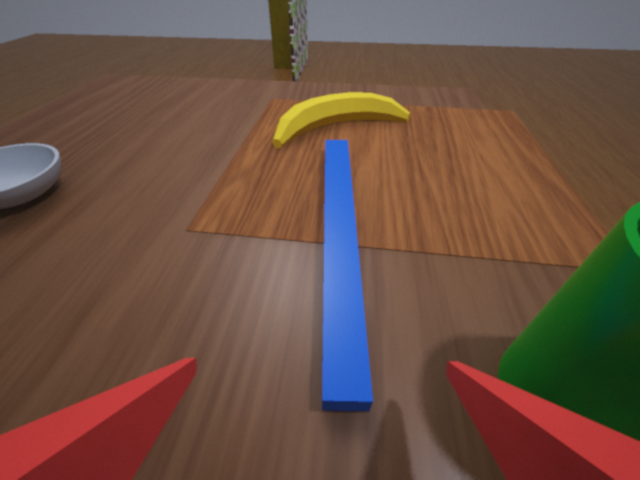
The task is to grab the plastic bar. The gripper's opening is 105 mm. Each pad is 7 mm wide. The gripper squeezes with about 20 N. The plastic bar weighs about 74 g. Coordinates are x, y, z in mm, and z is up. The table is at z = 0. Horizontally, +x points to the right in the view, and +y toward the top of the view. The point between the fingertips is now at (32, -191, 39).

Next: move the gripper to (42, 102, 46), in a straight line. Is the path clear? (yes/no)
yes

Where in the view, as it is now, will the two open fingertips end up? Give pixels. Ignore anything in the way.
(280, 95) and (378, 96)
